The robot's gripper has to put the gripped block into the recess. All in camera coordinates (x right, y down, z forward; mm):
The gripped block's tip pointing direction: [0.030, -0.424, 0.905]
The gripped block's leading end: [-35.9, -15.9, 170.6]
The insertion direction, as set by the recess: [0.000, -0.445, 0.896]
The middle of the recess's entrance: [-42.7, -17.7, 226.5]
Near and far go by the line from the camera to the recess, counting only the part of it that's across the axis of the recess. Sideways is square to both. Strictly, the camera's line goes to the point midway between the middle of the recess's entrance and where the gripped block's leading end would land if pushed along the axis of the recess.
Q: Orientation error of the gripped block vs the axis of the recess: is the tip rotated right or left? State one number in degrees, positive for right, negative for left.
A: 2

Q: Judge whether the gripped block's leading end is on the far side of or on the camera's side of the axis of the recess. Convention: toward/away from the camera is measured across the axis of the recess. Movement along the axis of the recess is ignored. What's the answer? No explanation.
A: camera's side

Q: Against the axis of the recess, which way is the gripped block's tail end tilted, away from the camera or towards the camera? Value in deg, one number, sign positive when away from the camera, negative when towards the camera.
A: 0
